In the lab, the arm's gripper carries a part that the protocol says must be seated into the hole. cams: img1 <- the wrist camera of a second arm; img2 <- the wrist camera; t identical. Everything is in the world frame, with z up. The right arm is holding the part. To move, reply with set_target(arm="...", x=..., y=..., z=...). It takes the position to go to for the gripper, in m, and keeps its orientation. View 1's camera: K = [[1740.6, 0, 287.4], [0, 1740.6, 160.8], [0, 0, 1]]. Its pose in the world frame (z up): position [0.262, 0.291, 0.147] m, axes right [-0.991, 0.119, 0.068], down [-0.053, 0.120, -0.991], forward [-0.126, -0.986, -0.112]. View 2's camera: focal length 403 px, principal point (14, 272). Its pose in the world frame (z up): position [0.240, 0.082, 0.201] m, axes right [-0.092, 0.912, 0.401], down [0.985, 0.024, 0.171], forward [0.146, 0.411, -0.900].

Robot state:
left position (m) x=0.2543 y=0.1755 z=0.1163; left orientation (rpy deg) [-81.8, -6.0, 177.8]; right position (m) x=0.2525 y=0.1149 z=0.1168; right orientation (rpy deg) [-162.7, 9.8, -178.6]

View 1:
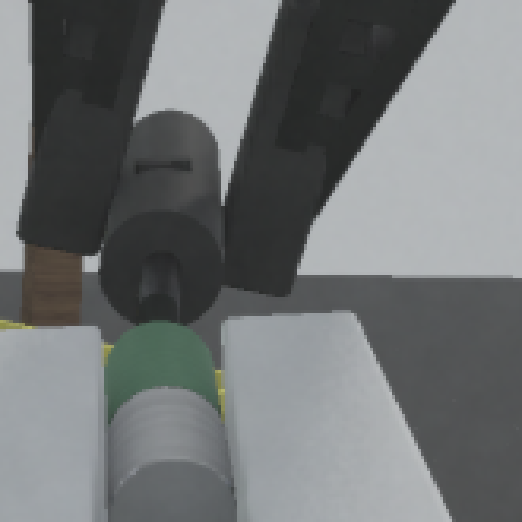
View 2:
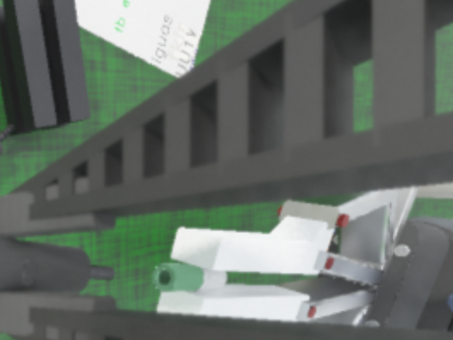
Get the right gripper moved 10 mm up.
set_target(arm="right", x=0.2525, y=0.1149, z=0.1268)
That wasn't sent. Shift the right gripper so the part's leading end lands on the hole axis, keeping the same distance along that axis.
set_target(arm="right", x=0.2533, y=0.1152, z=0.1189)
